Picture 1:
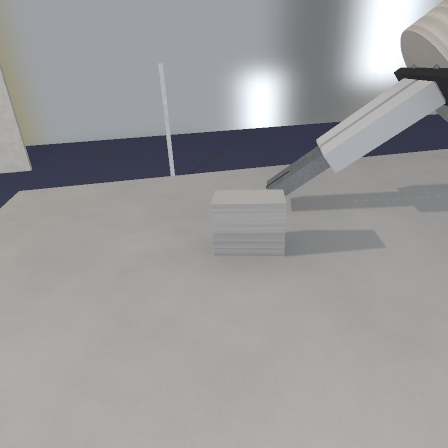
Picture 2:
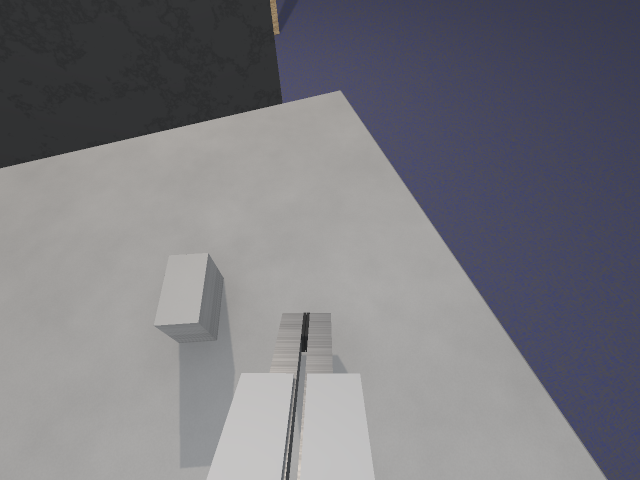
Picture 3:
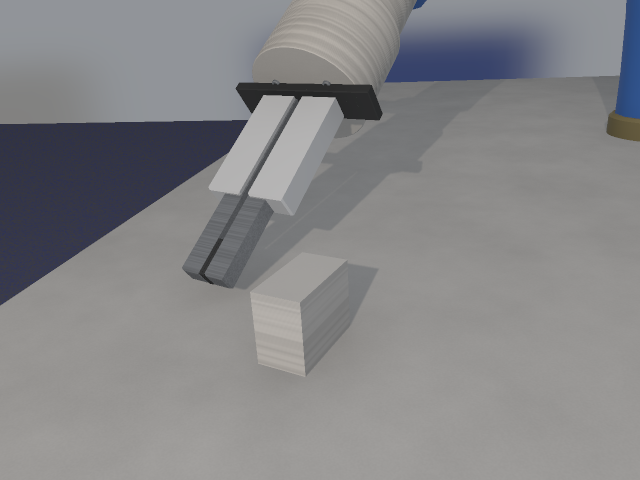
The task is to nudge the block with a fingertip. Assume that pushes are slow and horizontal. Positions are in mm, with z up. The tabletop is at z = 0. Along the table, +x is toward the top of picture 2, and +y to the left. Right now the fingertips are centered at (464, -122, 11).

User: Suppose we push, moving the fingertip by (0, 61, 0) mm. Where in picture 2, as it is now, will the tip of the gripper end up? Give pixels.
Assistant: (197, 319)

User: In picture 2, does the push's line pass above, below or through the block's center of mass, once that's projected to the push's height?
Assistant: Below it

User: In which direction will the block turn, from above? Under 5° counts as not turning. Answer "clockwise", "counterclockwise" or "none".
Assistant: clockwise
